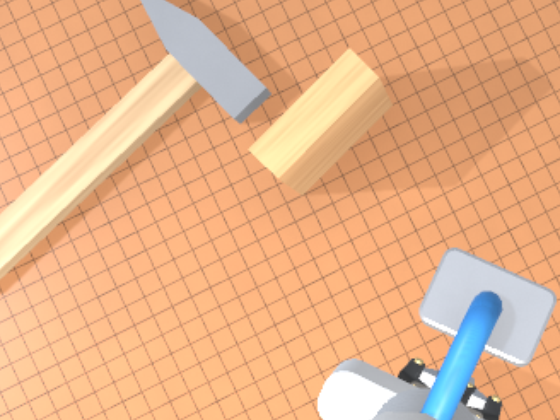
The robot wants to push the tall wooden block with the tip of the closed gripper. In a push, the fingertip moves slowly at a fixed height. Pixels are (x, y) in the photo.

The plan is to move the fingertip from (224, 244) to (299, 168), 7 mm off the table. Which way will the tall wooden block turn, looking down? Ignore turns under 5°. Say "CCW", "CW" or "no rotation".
no rotation
